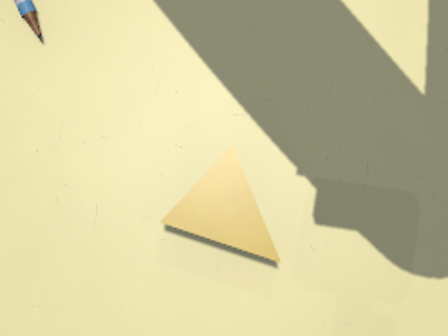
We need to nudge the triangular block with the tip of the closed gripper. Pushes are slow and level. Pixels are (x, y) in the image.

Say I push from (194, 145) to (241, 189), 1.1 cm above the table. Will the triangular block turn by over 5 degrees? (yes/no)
yes
